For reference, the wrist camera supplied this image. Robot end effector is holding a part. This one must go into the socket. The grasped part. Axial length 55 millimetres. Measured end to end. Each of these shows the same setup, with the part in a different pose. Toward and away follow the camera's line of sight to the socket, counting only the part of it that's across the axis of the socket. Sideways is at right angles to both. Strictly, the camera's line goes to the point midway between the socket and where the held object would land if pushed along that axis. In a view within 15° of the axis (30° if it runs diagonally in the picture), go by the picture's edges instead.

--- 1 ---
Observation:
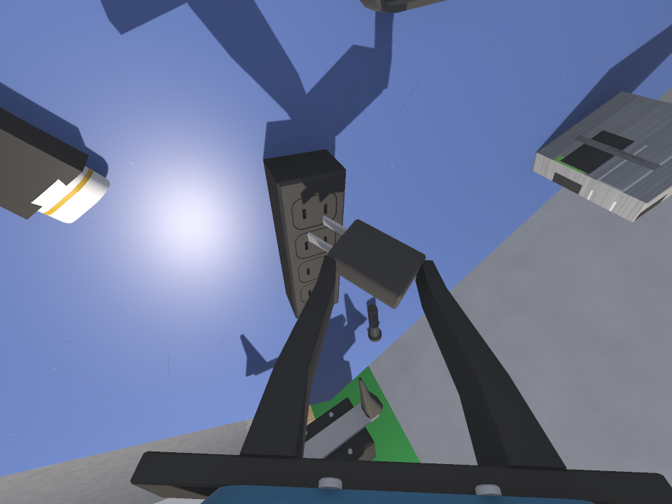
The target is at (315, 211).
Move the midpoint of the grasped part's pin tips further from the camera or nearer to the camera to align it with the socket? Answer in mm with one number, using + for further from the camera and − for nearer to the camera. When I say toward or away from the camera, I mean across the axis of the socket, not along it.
2
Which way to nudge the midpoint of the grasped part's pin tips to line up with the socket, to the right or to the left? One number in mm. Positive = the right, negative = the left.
4
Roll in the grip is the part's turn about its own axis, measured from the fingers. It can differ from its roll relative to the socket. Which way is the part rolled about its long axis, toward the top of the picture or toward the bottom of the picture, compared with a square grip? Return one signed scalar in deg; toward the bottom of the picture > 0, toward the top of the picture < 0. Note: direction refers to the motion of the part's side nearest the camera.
4.2
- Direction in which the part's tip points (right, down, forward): [-0.82, -0.48, 0.32]
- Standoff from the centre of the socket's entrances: 13 mm

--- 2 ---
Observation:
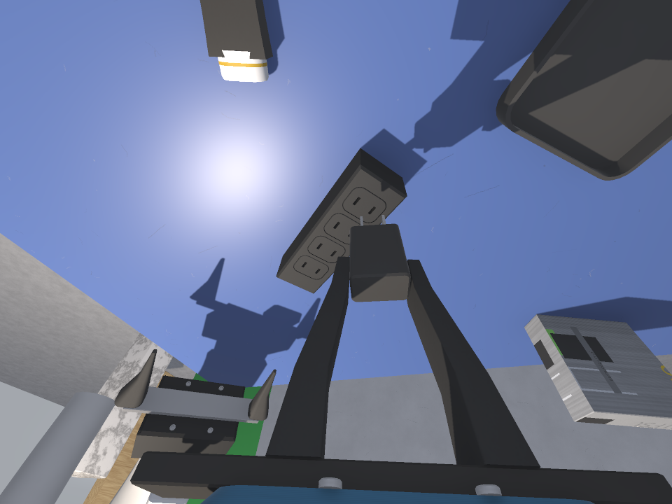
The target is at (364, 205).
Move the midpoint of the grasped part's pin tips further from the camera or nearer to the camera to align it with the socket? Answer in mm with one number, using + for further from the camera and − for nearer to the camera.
4
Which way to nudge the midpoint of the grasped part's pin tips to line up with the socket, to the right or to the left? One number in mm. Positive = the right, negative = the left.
-5
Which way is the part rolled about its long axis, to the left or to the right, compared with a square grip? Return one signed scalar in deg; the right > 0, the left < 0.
-6.9
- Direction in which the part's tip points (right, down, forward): [0.02, -0.62, 0.78]
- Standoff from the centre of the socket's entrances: 22 mm

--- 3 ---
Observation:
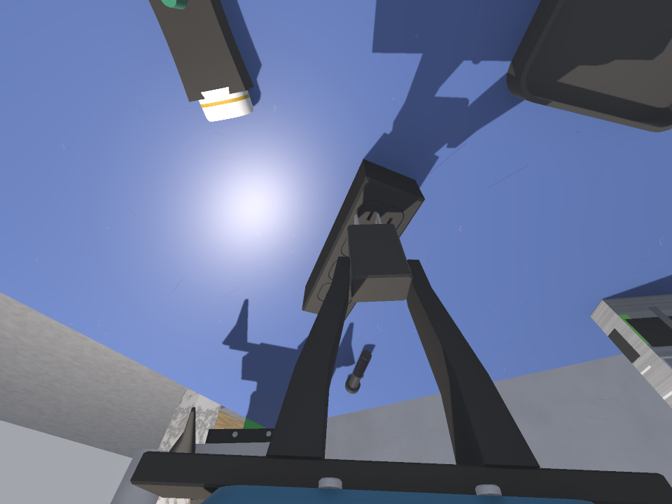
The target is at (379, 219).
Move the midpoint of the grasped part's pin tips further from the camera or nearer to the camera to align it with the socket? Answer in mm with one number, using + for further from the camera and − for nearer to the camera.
4
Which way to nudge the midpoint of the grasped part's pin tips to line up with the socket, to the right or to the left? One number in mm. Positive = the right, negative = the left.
8
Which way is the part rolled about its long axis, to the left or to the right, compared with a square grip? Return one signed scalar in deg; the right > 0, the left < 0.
-1.4
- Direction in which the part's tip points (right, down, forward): [-0.05, -0.64, 0.77]
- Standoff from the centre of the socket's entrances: 3 mm

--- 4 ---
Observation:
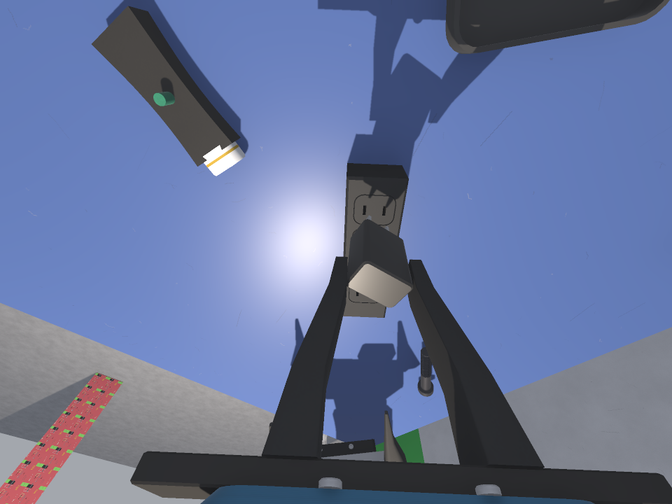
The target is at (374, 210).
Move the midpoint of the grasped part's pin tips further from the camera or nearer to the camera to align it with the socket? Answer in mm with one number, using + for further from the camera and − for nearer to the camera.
-2
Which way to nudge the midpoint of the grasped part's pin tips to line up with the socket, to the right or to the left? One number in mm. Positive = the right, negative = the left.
0
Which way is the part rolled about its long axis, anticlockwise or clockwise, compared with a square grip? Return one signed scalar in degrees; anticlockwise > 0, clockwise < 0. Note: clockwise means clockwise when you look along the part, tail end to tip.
-29.8
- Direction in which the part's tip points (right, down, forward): [0.07, -0.55, 0.83]
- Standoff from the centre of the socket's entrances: 15 mm

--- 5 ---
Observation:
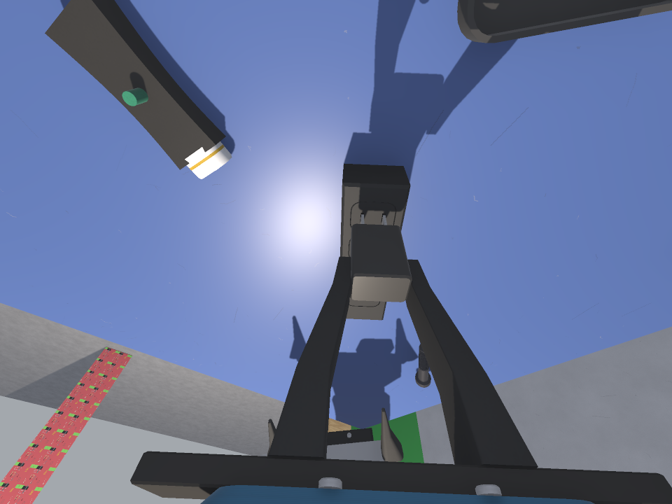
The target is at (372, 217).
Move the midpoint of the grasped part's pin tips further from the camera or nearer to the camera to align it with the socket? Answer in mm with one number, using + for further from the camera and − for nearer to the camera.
0
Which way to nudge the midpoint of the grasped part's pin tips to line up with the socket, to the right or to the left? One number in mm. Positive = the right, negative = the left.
0
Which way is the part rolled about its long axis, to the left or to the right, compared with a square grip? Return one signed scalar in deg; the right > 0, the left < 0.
0.0
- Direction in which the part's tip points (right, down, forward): [0.03, -0.63, 0.78]
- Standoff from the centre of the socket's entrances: 1 mm

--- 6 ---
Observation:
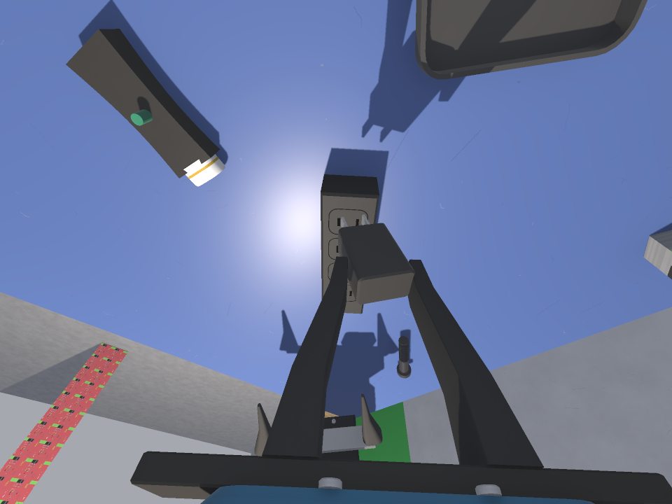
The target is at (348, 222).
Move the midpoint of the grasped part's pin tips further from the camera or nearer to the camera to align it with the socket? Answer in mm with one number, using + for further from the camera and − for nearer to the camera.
15
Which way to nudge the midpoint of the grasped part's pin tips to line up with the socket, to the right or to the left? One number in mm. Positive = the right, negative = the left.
-3
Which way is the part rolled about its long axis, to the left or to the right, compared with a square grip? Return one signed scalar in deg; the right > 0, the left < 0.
-0.1
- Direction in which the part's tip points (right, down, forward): [-0.24, -0.61, 0.75]
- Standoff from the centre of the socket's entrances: 20 mm

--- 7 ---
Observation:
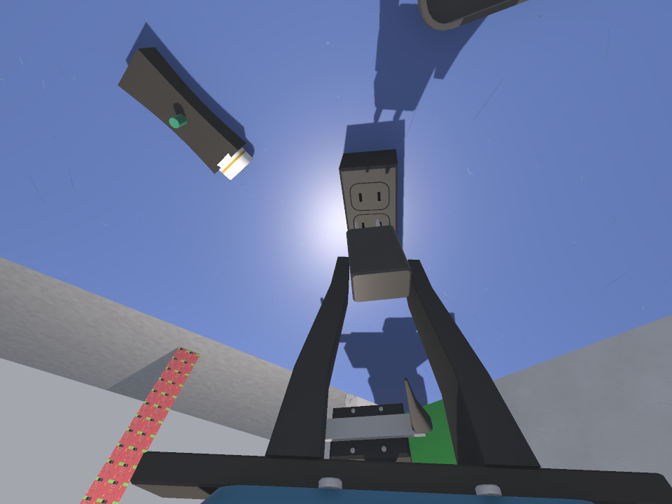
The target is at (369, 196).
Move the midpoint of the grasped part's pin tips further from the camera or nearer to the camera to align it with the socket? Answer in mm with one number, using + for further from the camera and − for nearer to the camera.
-2
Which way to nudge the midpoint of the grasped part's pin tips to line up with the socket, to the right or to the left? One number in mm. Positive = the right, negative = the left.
1
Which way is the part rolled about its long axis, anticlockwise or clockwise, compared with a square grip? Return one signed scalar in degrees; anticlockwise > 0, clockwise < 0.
7.2
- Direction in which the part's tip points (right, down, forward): [-0.04, -0.55, 0.84]
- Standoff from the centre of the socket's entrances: 30 mm
